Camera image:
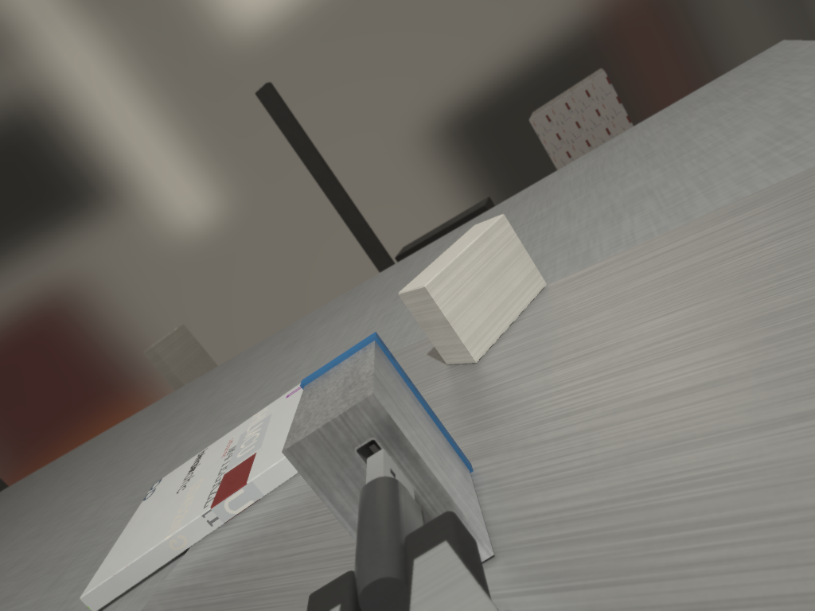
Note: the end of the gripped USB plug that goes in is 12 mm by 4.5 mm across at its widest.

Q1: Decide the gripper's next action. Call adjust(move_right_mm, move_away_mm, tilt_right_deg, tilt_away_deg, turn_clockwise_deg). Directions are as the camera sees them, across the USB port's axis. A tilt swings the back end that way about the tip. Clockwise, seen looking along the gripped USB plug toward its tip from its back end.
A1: adjust(-2.3, 2.0, 0, 0, 0)

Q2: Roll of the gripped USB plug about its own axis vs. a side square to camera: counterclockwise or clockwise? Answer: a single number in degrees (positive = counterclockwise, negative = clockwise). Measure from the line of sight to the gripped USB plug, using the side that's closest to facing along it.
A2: +32.4

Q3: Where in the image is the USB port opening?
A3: (380, 464)

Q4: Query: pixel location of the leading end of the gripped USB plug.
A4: (390, 473)

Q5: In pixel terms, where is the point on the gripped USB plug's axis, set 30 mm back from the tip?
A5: (393, 573)

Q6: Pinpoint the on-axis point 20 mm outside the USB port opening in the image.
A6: (380, 518)

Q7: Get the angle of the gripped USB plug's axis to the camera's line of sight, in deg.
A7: 31.8°

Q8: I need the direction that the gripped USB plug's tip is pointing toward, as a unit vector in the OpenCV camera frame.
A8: [-0.05, -0.24, 0.97]

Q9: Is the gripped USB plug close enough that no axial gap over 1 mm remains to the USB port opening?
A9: No

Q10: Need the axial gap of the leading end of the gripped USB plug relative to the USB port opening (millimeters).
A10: 7.0 mm

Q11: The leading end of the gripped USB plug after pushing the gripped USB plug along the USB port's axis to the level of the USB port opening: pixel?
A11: (389, 456)
